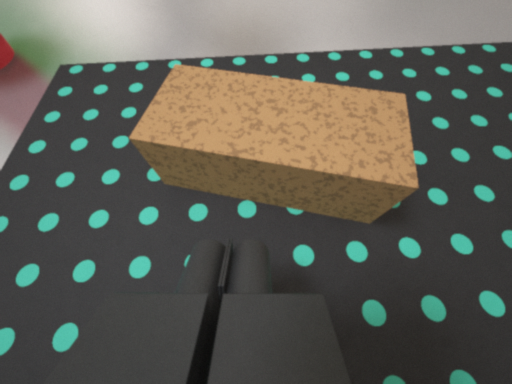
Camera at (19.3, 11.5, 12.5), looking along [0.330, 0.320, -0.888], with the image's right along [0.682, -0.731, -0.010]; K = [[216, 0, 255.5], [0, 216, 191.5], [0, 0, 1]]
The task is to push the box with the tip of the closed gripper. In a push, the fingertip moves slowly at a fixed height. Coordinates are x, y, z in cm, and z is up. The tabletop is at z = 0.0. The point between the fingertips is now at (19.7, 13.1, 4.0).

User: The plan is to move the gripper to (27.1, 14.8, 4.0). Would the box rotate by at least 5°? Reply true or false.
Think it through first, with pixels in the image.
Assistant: The push goes from (231, 262) to (313, 130).
In the image, it goes mostly up.
The center of mass is at (272, 143). Projected to the push's height, it's at (274, 121).
The push's line passes right of the center of mass.
Pushing up, right of the center of mass, turns it counterclockwise.
Answer: true
